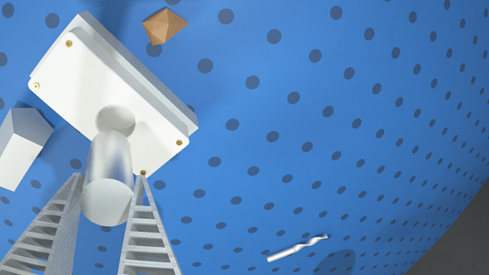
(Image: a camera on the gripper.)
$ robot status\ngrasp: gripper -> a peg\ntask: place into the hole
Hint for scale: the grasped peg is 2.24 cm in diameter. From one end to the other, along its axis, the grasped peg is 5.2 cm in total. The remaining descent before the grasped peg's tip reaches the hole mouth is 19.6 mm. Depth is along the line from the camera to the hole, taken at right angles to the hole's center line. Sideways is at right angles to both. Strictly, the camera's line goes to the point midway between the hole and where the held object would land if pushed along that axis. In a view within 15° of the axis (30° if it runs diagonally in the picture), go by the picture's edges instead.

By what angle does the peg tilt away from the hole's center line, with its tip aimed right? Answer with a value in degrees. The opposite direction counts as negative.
-5
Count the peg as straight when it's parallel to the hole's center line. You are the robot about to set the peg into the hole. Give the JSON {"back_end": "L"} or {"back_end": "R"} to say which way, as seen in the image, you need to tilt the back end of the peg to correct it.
{"back_end": "L"}
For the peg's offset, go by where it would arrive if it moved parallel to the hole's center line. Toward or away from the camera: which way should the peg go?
Toward the camera
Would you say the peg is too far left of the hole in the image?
No
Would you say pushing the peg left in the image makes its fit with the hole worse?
No
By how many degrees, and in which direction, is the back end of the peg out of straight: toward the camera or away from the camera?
12°, toward the camera
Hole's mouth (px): [115, 123]
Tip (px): [110, 149]
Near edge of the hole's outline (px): [121, 106]
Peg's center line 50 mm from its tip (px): [107, 201]
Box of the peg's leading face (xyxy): [90, 129, 130, 167]
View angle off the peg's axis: 24 degrees
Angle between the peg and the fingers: 34 degrees
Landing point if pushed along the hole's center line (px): [115, 131]
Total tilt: 13 degrees
